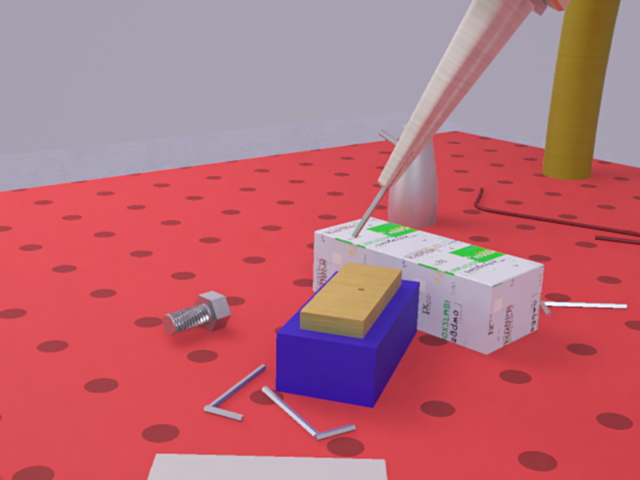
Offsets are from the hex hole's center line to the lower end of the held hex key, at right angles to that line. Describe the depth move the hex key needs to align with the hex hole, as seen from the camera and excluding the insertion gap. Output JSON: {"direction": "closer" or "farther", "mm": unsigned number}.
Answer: {"direction": "closer", "mm": 2.6}
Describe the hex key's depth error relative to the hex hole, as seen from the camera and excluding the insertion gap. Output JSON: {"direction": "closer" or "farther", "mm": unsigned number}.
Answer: {"direction": "farther", "mm": 2.6}
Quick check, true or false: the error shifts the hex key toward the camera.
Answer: False
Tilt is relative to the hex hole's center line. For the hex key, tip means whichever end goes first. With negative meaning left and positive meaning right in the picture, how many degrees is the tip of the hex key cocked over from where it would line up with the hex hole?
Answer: -30°
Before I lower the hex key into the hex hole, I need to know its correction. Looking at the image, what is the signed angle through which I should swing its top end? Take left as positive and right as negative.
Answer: 30°
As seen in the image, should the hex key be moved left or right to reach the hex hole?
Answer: Right
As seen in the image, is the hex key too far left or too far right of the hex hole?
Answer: Too far left
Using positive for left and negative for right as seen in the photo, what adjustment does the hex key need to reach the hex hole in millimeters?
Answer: -5.0 mm
